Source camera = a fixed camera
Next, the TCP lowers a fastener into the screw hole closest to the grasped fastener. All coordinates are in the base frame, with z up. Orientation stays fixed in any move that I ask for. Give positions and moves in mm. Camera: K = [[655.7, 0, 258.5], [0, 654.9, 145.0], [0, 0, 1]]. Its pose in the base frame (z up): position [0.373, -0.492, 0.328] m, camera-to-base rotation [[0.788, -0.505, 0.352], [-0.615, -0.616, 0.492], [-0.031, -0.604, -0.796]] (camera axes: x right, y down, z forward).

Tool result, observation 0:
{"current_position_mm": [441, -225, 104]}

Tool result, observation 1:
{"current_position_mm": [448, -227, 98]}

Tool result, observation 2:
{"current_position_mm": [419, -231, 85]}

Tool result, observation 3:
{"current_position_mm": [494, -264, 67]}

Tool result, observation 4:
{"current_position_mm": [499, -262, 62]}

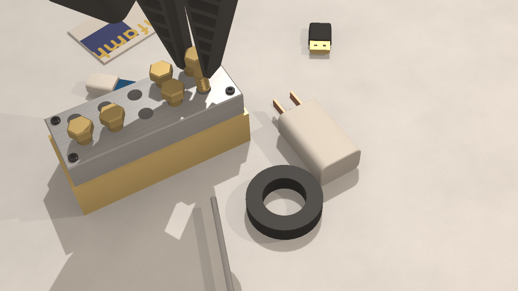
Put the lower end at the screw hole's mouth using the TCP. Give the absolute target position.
[499, -262, 60]
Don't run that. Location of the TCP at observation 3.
[494, -264, 67]
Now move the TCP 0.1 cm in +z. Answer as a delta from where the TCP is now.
[0, 0, 1]
